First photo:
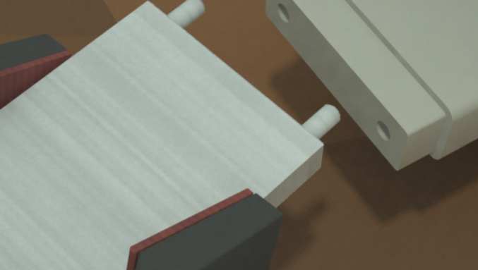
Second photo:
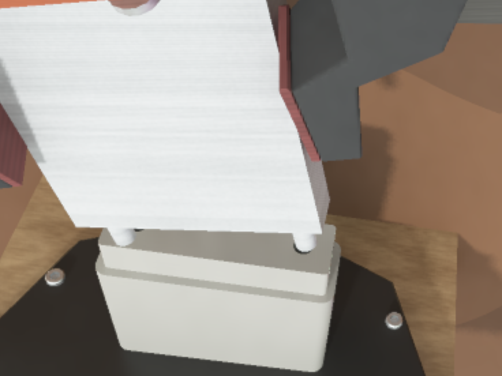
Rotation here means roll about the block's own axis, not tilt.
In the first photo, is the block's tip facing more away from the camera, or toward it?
Away
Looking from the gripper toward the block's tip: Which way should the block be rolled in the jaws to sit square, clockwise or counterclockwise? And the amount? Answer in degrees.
8° counterclockwise
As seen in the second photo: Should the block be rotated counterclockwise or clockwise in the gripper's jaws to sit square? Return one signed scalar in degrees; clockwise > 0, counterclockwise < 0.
-8
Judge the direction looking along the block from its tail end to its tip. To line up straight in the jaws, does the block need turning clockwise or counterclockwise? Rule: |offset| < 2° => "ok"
Counterclockwise
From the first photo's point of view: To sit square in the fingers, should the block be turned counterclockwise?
Yes
